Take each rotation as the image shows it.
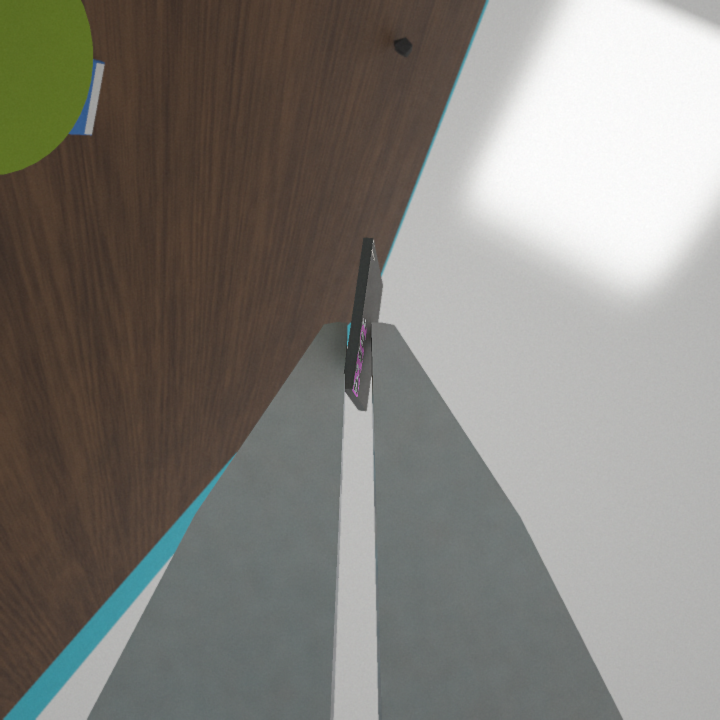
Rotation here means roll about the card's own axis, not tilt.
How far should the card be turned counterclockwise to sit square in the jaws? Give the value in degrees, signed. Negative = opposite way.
-7
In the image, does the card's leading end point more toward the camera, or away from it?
Away
